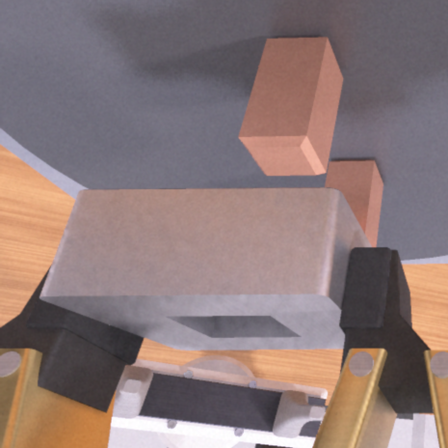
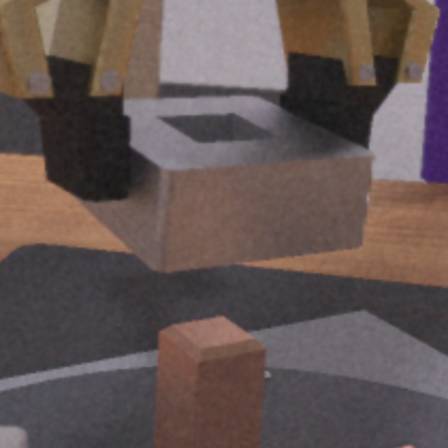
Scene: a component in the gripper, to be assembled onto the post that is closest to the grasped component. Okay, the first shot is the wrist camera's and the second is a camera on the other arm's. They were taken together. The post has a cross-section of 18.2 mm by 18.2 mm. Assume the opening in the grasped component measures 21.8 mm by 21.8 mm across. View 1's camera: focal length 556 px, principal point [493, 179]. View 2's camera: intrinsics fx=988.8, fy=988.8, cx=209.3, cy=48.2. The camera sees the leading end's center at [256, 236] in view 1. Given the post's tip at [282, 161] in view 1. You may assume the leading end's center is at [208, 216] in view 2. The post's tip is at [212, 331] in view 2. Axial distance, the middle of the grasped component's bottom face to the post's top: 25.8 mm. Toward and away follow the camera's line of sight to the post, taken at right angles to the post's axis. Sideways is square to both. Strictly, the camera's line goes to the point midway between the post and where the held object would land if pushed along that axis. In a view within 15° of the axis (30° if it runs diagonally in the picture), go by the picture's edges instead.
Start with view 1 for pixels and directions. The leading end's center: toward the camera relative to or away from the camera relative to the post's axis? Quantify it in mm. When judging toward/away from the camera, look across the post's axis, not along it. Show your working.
View 1: leading end at [256, 236], post at [282, 161]
View 2: leading end at [208, 216], post at [212, 331]
Let g be the gap along the axis, d the offset away from view 1's camera, and s the offset to the right in view 1
s ≈ -2.0 mm
In view 1 it looks 18.9 mm out along the axis: 0.86 g + 0.52 d = 18.9
In view 2 it looks 26.0 mm out along the axis: 0.92 g - 0.39 d + 0.04 s = 26.0
Solving: g = 25.7 mm, d = -6.2 mm
Final answer: Toward, 6.2 mm
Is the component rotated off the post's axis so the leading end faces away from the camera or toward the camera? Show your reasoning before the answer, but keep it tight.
If it were straight, the component would be seen about 66° from end-on
It's seen about 70° from end-on
Its rear end leans 70 - 66 = 4° away from the camera, so its leading end points toward the camera
Final answer: Toward
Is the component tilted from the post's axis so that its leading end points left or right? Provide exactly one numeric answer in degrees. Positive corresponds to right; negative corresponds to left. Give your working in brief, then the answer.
Leading end at [256, 236]
20 mm back along its center line: [240, 319]
If it were straight, that would be at [236, 317]
The difference has a component of 3.5 px right
At about 4.81 px/mm, that's 3.5 / 4.81 = 0.7 mm
Its rear end leans asin(0.7 / 20) = 2° that way, so its leading end points left
Final answer: -2
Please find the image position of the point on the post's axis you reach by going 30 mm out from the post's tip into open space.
[259, 262]
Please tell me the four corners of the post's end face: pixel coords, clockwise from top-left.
[247, 147], [300, 146], [316, 175], [267, 175]
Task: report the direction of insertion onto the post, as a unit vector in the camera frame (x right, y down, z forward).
[0.00, -0.85, 0.52]
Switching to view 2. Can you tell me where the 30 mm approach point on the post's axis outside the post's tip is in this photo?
[220, 206]
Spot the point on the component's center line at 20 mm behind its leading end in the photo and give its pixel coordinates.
[216, 134]
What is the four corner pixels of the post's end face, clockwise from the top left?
[171, 325], [222, 316], [254, 338], [201, 348]
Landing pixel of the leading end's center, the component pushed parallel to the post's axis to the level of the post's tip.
[202, 321]
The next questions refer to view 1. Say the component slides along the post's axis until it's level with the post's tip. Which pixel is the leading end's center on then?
[277, 148]
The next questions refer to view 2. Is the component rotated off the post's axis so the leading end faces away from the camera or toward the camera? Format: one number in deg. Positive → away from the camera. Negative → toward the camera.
+4
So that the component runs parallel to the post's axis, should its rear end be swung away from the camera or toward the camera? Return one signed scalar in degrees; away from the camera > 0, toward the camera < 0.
+4
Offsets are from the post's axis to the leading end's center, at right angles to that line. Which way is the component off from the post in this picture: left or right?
left
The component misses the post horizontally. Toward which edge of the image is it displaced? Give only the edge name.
left
